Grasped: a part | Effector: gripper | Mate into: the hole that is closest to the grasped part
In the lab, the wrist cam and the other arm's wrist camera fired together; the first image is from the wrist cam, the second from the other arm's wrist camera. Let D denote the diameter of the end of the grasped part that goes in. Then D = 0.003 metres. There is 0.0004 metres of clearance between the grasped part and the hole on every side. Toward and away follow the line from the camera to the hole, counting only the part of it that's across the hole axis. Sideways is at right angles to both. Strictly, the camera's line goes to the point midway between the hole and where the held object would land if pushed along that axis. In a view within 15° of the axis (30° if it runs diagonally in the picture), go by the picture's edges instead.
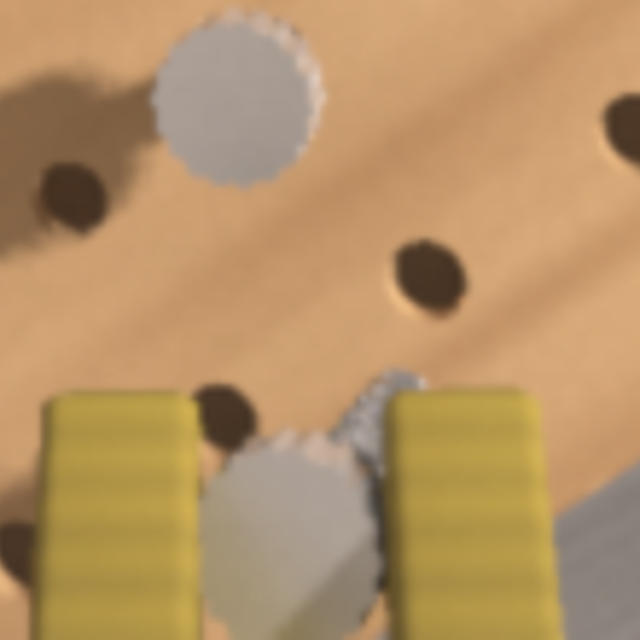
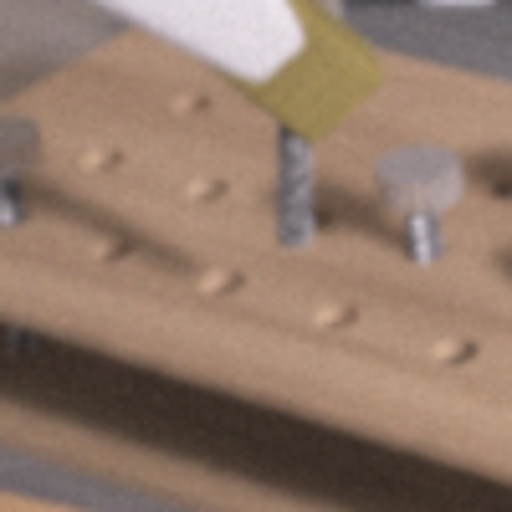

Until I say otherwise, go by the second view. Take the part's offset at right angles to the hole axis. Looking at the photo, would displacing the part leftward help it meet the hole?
No
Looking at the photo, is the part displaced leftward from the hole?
Yes
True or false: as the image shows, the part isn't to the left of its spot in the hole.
False
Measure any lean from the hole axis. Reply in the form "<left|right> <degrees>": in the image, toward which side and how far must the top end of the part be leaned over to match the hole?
left 6
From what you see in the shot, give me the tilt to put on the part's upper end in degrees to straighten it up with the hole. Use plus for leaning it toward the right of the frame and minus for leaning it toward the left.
-6°
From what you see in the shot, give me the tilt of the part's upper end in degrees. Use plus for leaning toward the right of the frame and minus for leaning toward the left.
6°
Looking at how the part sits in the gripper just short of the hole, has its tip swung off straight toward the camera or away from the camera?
Its tip has swung 4° toward the camera.
